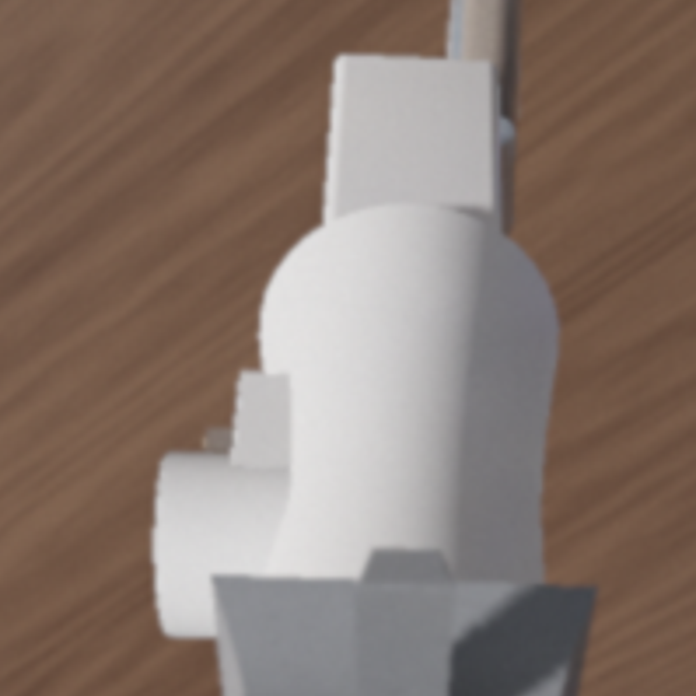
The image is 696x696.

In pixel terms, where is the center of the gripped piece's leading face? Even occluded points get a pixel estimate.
[414, 174]

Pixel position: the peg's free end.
[477, 195]

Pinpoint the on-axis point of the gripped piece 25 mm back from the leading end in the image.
[409, 386]

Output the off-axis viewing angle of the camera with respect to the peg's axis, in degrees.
44°

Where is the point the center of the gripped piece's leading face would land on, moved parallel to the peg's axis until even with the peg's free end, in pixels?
[416, 158]

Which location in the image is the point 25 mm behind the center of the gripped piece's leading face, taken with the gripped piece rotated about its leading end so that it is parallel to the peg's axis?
[393, 418]

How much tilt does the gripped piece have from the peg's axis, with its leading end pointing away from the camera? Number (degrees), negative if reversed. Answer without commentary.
8

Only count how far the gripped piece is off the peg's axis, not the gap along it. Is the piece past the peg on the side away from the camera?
No

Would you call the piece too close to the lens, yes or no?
Yes

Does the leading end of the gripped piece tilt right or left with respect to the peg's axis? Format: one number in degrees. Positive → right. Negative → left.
-2

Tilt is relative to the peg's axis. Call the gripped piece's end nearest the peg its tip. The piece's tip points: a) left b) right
a

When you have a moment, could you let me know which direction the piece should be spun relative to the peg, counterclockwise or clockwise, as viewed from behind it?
Counterclockwise
